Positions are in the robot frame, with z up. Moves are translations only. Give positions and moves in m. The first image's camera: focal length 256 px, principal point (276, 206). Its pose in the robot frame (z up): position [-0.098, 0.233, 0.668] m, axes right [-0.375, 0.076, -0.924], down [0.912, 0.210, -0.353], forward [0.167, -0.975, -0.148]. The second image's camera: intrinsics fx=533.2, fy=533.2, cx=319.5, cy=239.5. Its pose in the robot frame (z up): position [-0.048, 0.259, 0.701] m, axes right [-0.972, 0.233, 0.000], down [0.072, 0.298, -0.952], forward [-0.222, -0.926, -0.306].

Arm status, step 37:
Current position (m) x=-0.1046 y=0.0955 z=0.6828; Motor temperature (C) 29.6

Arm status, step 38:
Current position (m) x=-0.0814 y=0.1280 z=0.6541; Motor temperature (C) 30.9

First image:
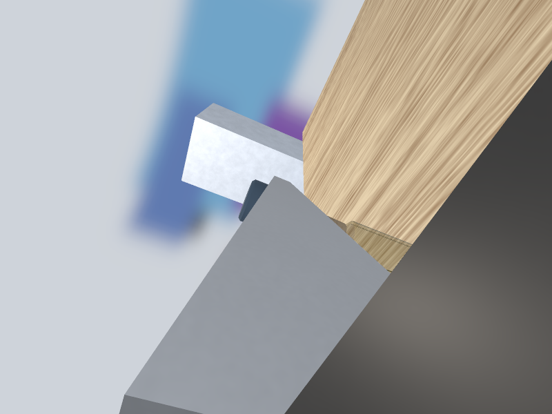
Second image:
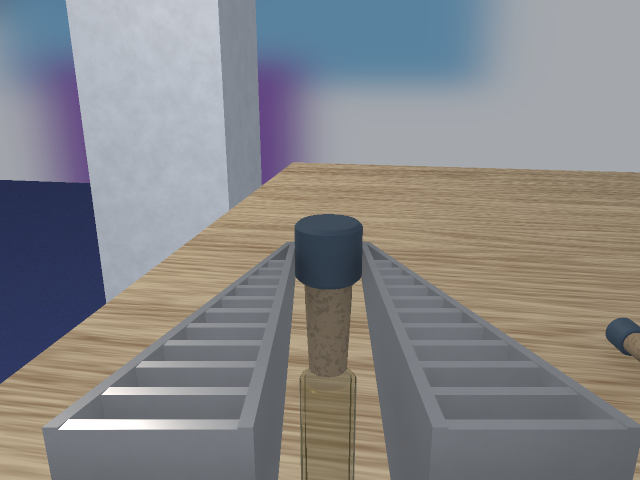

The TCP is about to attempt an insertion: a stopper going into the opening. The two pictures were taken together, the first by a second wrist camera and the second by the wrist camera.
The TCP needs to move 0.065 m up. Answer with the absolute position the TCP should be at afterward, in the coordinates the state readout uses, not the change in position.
x=-0.0814 y=0.1280 z=0.7191
